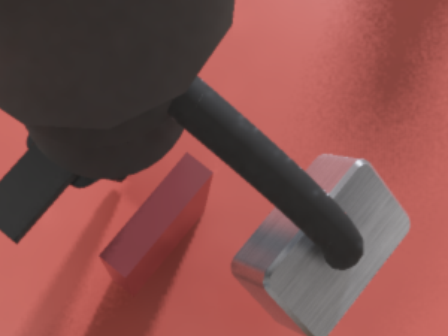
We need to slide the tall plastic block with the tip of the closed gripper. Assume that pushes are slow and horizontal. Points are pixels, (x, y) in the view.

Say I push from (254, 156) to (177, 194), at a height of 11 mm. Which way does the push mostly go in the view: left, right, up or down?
left

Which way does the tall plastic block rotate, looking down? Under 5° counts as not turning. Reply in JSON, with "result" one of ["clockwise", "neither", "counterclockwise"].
{"result": "counterclockwise"}
